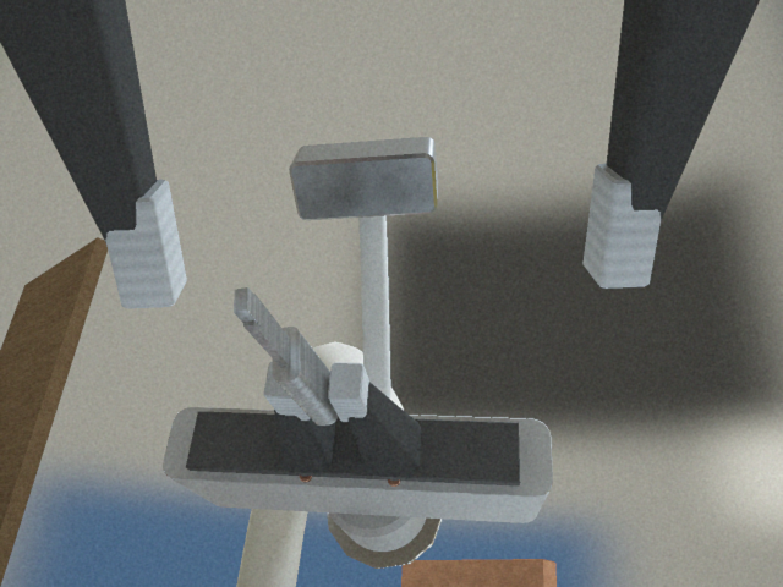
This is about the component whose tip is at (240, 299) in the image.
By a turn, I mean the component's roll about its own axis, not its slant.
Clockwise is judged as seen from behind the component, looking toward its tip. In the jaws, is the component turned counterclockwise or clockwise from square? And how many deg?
clockwise, 8°

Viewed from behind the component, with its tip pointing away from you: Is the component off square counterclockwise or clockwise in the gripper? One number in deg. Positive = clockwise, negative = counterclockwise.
8

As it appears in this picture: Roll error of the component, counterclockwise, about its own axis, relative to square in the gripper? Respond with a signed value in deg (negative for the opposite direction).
8

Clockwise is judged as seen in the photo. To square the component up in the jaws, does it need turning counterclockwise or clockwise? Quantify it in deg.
clockwise, 8°
